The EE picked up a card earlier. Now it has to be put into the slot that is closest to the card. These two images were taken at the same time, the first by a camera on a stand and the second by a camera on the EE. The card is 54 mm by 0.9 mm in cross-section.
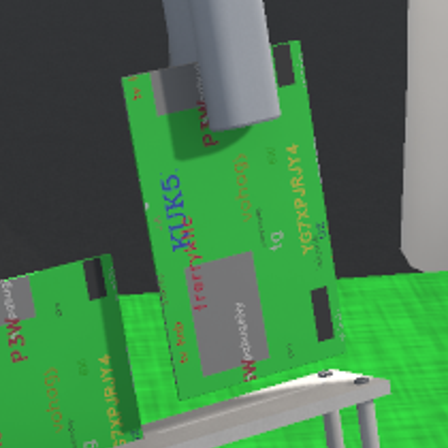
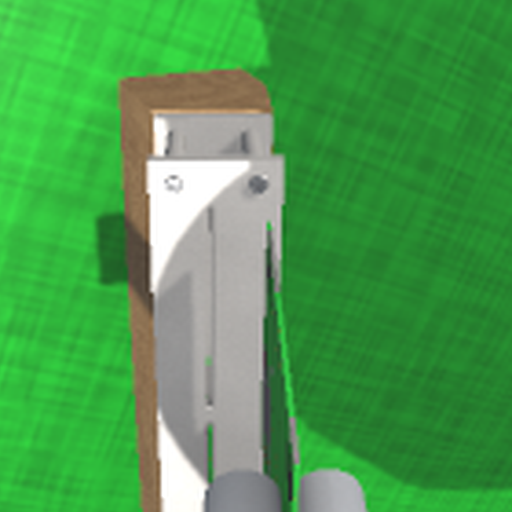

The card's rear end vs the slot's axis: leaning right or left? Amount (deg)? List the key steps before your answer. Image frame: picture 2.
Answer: Tip at (265, 329)
50 mm back along its center line: (276, 462)
If it were straight, that would be at (283, 462)
The difference has a component of 6.4 px left
At about 5.4 px/mm, that's 6.4 / 5.4 = 1.2 mm
Its rear end leans asin(1.2 / 50) = 1° that way, so its tip points right
Final answer: 1° left
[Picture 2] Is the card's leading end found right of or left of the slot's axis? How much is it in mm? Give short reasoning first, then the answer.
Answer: Tip at (265, 329), slot at (209, 313)
Gap along the axis ≈ 10.2 mm
Pushed straight in, it lands at (262, 308)
Its miss has a component of 53.9 px right
Scale that way ≈ 4.19 px/mm
Offset = 53.9 / 4.19 = 12.9 mm
Final answer: 12.9 mm right
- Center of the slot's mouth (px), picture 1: (242, 407)
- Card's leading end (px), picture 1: (264, 376)
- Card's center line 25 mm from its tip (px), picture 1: (249, 287)
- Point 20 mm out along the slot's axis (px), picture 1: (231, 338)
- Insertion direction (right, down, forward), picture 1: [0.18, 0.94, 0.29]
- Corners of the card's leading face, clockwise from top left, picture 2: (266, 226), (270, 226), (264, 421), (261, 421)
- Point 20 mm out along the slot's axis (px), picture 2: (210, 356)
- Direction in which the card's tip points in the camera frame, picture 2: [0.00, -0.58, 0.82]
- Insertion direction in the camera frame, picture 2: [-0.02, -0.58, 0.82]
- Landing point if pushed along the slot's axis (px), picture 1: (269, 412)
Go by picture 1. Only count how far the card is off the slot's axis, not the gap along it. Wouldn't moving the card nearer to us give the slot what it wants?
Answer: No
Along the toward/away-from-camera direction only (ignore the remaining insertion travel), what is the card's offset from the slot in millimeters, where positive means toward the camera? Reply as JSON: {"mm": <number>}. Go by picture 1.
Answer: {"mm": 10.6}
